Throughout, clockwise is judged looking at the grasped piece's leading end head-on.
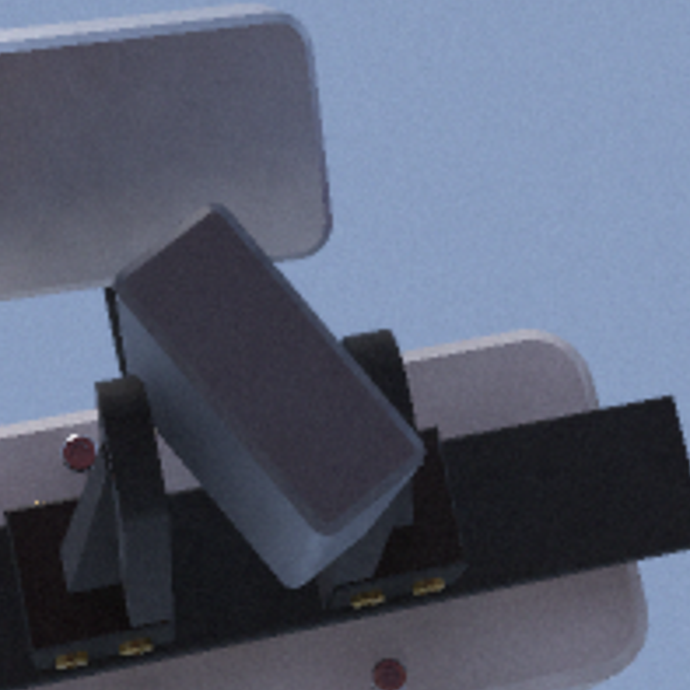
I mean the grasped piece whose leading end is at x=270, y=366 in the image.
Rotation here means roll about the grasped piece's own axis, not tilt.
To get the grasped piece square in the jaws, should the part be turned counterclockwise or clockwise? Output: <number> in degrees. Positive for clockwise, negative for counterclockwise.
28
